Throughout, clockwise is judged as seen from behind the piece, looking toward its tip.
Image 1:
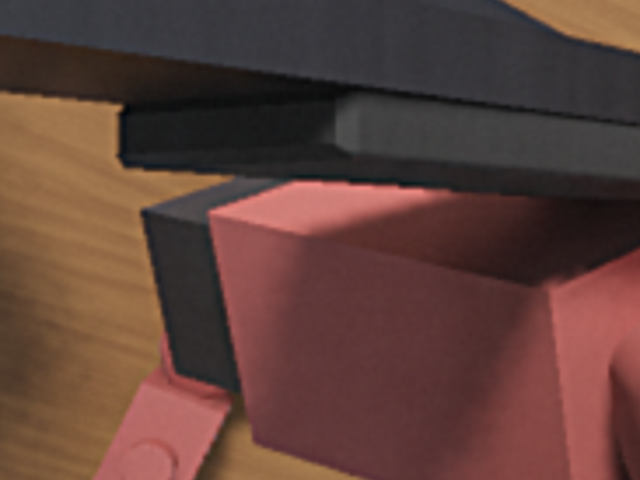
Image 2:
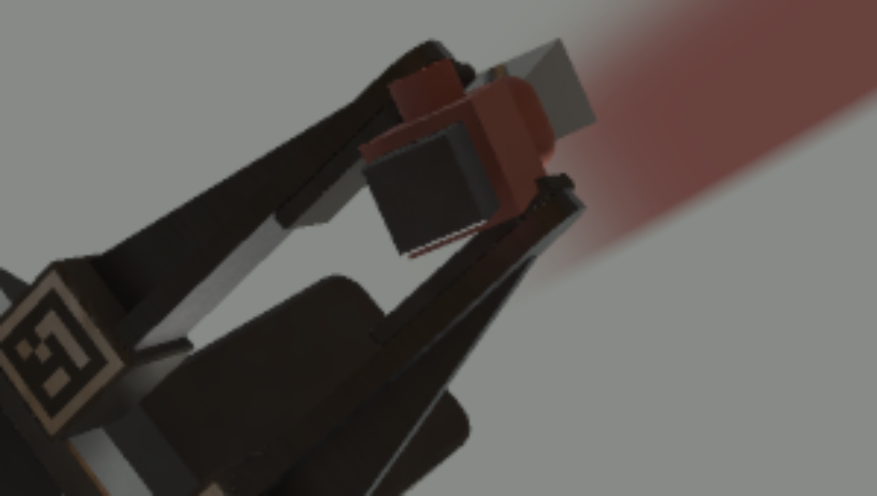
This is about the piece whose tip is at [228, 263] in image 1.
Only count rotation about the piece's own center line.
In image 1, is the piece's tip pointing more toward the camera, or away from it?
Away

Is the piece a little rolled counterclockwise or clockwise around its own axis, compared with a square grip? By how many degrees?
Counterclockwise, 20 degrees
